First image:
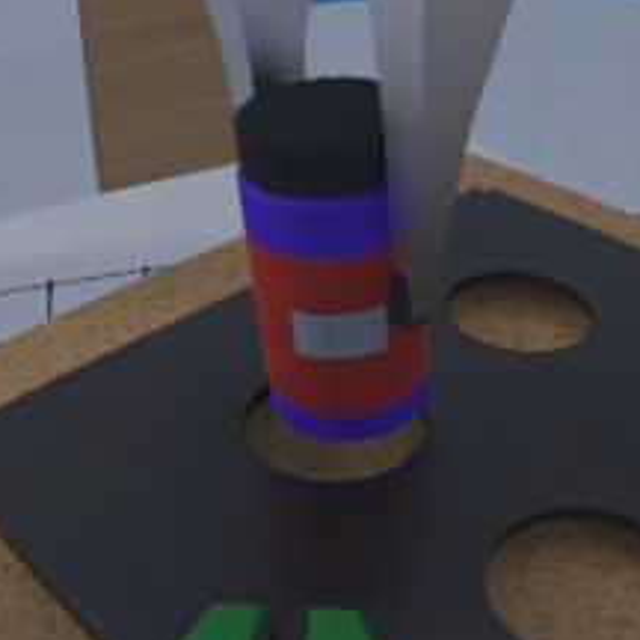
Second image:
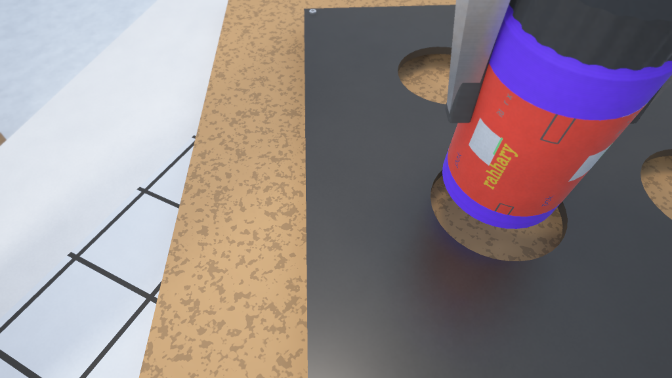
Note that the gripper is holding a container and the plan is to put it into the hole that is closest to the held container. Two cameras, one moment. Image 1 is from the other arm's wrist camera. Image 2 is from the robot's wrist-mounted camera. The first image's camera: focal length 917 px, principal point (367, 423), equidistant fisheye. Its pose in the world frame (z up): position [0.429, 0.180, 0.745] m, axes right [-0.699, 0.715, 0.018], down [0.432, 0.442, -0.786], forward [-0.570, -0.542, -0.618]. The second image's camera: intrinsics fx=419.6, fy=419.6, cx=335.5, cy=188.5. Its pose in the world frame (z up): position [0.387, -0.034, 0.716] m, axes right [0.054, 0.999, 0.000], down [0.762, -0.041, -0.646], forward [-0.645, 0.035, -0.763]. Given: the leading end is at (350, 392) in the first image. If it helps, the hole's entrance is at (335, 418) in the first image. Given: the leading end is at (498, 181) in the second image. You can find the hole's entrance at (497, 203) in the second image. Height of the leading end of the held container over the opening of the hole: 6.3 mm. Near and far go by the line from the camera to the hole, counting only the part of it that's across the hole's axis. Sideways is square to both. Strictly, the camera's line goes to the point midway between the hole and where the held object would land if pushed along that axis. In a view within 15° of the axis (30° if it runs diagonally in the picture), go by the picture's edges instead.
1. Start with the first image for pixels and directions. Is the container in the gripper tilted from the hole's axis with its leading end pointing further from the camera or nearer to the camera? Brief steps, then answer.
If it were straight, the container would be seen about 54° from end-on
It's seen about 49° from end-on
Its rear end leans 54 - 49 = 5° nearer to the camera, so its leading end points further from the camera
=> further
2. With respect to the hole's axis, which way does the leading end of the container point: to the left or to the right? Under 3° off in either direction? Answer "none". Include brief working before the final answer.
Leading end at (350, 392)
50 mm back along its center line: (336, 237)
If it were straight, that would be at (352, 229)
The difference has a component of 16.1 px to the left
At about 4.06 px/mm, that's 16.1 / 4.06 = 4.0 mm
Its rear end leans asin(4.0 / 50) = 5° that way, so its leading end points to the right
=> right
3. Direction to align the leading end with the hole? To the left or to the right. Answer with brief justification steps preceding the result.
Leading end at (350, 392), hole at (335, 418)
Gap along the axis ≈ 6.3 mm
Pushed straight in, it lands at (350, 410)
Its miss has a component of 15.6 px to the right
Scale that way ≈ 3.56 px/mm
Offset = 15.6 / 3.56 = 4.4 mm
=> left
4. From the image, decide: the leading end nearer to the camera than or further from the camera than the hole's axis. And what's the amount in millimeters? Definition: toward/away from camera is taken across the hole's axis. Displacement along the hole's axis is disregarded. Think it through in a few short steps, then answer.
The first image: leading end at (350, 392), hole at (335, 418)
The second image: leading end at (498, 181), hole at (497, 203)
Let g be the gap along the axis, d the offset away from the first image's camera, and s the offset to the right in the first image
s ≈ 4.4 mm
In the first image it looks 7.4 mm out along the axis: 0.79 g + 0.61 d - 0.01 s = 7.4
In the second image it looks -3.2 mm across the axis (right is positive): -0.99 d + 0.17 s = -3.2
Solving: g = 6.3 mm, d = 4.0 mm
=> further, 4.0 mm
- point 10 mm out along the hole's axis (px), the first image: (334, 389)
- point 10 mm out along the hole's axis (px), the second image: (505, 186)
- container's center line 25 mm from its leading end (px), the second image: (522, 139)
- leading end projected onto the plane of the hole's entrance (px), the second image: (493, 191)
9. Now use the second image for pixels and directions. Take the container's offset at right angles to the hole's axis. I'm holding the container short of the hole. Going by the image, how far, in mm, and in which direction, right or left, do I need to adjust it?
3.1 mm, right
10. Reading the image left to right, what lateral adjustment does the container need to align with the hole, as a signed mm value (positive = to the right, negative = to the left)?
+3.1 mm
